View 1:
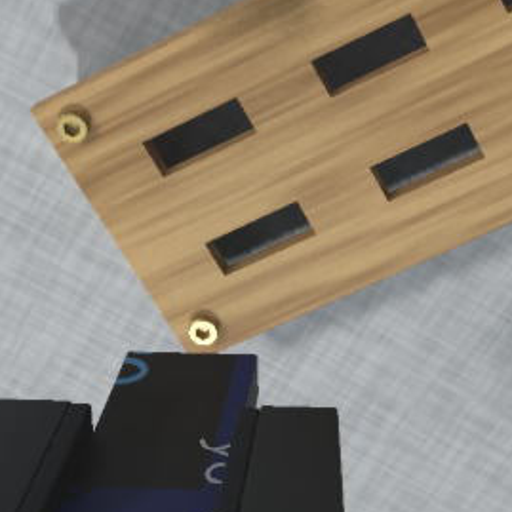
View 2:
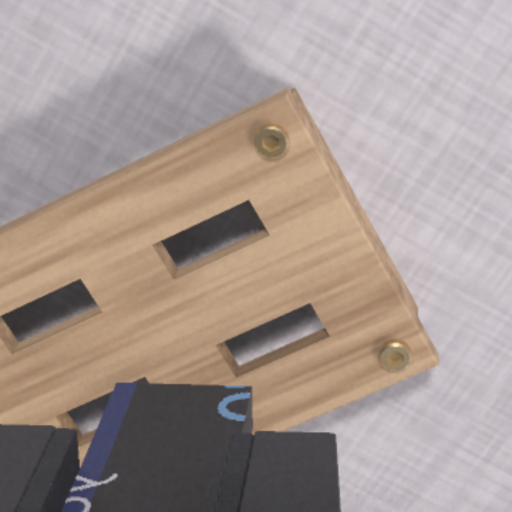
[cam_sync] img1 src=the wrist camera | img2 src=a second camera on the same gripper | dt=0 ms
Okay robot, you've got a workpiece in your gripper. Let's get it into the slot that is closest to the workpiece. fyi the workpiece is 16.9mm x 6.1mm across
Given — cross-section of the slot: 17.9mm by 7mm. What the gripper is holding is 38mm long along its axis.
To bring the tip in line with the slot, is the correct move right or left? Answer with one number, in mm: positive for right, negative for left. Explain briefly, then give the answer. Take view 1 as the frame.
Tip at [194, 372], slot at [260, 239]
Gap along the axis ≈ 41.7 mm
Pushed straight in, it lands at [239, 228]
Its miss has a component of 23.1 px left
Scale that way ≈ 5.94 px/mm
Offset = 23.1 / 5.94 = 3.9 mm
=> 3.9

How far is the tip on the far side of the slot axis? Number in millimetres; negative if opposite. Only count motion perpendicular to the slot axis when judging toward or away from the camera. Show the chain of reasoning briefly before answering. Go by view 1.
View 1: tip at [194, 372], slot at [260, 239]
View 2: tip at [185, 404], slot at [210, 240]
Let g be the gap along the axis, d the offset away from view 1's camera, and s the offset to the right in view 1
s ≈ -3.9 mm
In view 1 it looks 18.8 mm out along the axis: 0.47 g + 0.88 d + 0.02 s = 18.8
In view 2 it looks 20.2 mm out along the axis: 0.47 g - 0.88 d + 0.06 s = 20.2
Solving: g = 41.8 mm, d = -0.9 mm
=> -0.9

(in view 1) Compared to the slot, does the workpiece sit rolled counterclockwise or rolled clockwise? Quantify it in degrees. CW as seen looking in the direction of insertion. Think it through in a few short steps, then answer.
Across its tip, its midline runs from [129, 370] to [258, 373]
Matched to the slot, that would run from [138, 396] to [250, 347]
So it's rolled about 28° clockwise
=> Clockwise, 28°
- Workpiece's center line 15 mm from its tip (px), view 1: [170, 445]
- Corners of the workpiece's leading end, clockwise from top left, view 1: [128, 350], [257, 353], [258, 393], [131, 390]
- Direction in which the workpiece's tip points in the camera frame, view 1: [0.02, -0.32, 0.95]
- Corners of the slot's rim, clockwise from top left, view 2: [151, 244], [248, 199], [270, 235], [174, 279]
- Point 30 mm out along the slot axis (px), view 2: [174, 340]
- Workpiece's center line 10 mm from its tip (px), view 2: [169, 454]
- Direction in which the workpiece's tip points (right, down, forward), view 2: [0.02, -0.32, 0.95]
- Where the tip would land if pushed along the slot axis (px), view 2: [232, 251]

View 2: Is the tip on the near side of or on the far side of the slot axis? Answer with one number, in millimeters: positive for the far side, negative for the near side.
0.7

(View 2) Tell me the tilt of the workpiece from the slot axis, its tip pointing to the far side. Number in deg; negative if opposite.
0

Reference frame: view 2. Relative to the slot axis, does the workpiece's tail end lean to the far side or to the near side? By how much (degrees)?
0°
